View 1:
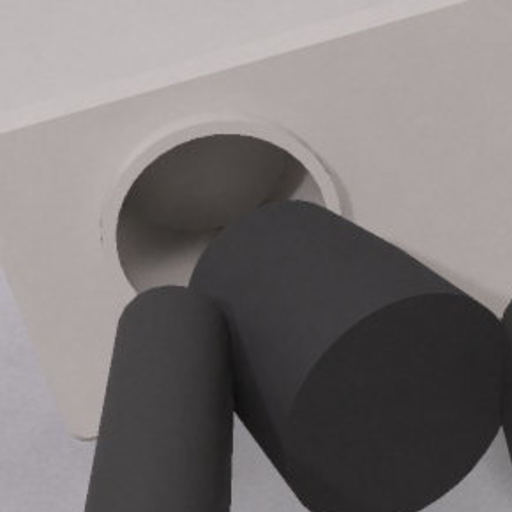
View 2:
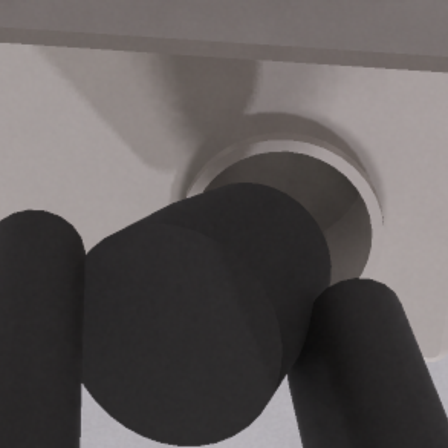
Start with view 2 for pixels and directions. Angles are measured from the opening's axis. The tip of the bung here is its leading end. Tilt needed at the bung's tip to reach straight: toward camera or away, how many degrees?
Toward, 5°

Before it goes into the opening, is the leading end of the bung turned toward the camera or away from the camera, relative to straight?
away

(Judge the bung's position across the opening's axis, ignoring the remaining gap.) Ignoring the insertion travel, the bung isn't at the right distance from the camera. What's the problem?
It's too close to the camera.

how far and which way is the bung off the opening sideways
3.4 mm left

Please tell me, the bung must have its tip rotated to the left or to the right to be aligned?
To the left.
